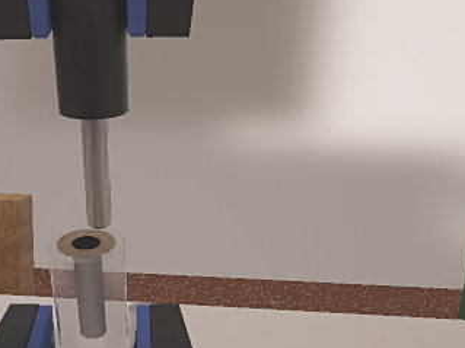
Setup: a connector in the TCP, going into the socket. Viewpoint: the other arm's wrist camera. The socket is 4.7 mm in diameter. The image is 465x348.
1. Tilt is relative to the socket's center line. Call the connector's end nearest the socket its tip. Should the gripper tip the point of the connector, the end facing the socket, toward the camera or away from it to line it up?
Away from it

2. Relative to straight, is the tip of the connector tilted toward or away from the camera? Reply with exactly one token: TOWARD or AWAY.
TOWARD

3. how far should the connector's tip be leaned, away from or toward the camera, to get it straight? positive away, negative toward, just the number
+2°

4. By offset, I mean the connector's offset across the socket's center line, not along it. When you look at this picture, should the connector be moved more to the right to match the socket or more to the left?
left

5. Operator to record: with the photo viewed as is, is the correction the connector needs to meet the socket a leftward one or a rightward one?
Leftward

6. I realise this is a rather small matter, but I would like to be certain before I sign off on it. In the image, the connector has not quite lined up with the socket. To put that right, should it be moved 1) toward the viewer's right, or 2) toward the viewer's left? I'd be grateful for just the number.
2

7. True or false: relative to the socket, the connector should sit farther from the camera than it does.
False

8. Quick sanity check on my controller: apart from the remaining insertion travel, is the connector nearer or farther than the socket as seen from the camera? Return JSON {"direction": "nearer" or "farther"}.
{"direction": "farther"}
